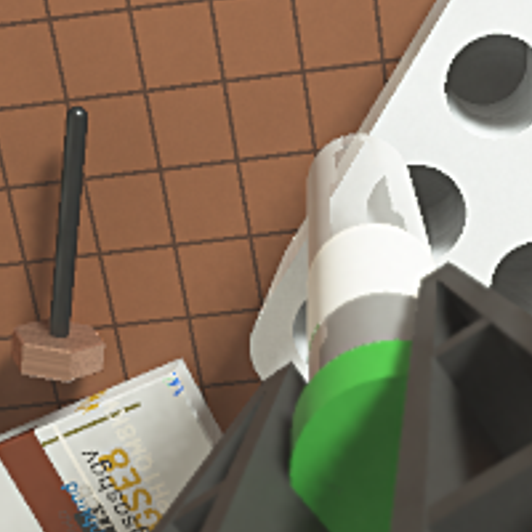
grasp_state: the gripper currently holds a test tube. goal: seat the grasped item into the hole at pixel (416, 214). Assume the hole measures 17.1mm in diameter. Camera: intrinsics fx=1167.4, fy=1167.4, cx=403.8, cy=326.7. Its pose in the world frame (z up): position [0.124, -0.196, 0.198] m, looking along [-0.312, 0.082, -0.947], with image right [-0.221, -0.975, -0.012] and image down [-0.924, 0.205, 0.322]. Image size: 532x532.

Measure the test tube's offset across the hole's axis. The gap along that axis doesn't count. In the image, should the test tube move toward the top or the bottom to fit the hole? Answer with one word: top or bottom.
bottom
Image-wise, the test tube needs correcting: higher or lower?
Lower
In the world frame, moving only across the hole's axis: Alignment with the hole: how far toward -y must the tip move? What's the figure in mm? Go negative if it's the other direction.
7.5
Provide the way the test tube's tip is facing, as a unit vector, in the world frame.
[0.11, 0.07, -0.99]
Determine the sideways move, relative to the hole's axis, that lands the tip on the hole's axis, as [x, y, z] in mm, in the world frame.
[-9.1, -7.5, 0.0]
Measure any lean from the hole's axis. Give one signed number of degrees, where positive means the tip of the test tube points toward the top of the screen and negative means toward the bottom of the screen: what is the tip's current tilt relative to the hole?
5
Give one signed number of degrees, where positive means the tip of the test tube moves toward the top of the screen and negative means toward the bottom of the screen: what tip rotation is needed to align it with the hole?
-5
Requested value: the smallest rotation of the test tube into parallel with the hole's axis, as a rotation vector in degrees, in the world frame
[-4, 6, 0]
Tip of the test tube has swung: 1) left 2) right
1
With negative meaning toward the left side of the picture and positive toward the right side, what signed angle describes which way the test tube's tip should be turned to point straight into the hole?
+5°
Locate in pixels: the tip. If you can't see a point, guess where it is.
[358, 182]
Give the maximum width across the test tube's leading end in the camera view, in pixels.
92 px
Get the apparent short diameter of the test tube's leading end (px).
88 px
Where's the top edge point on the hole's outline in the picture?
[416, 164]
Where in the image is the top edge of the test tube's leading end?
[358, 137]
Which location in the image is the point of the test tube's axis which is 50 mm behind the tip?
[375, 302]
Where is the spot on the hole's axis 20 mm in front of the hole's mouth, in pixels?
[415, 244]
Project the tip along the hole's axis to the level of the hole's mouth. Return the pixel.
[360, 172]
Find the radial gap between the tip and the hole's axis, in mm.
11.8 mm
